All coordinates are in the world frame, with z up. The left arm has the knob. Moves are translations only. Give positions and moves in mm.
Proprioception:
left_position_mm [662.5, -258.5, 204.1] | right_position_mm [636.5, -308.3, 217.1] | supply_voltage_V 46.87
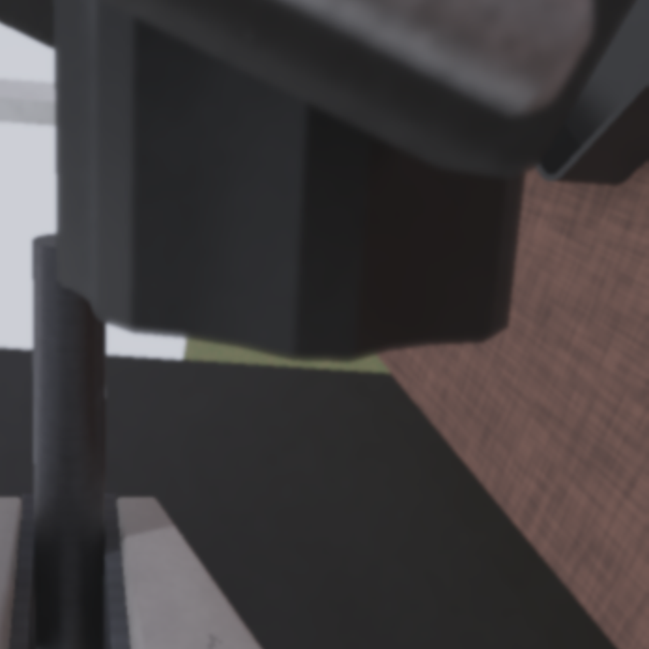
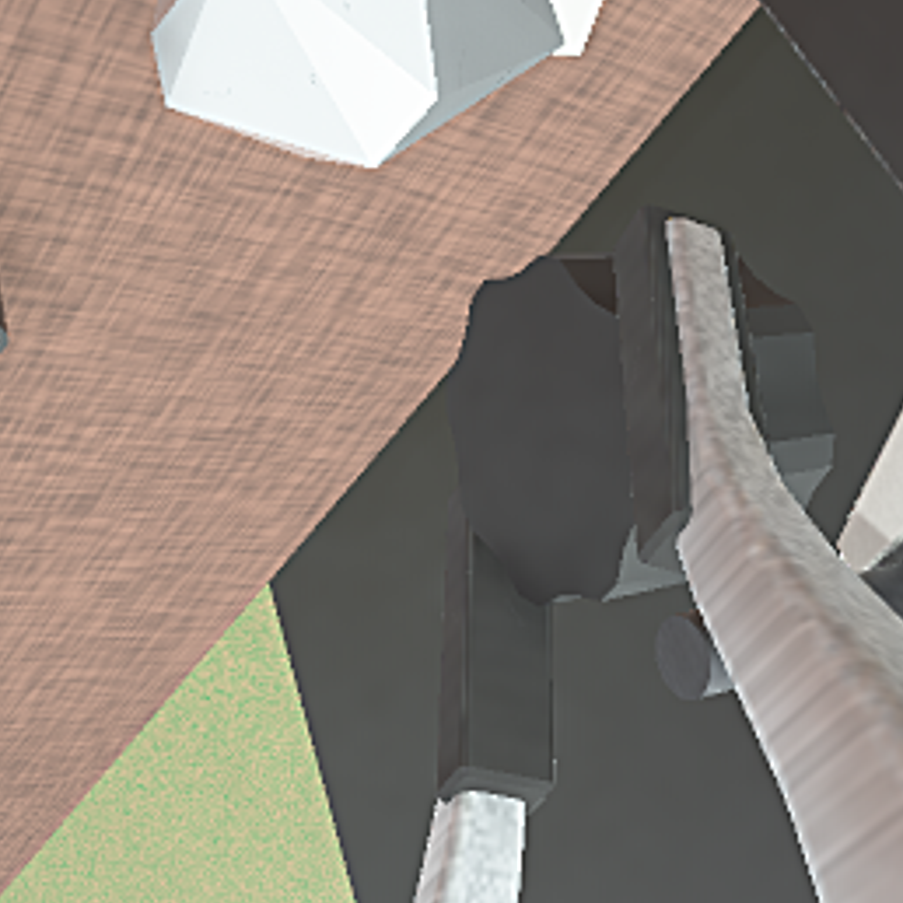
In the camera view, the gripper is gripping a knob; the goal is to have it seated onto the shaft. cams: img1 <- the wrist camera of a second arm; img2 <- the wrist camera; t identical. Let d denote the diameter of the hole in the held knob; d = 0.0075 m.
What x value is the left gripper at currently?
662.5 mm

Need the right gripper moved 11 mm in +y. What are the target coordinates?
[636.5, -297.3, 217.1]
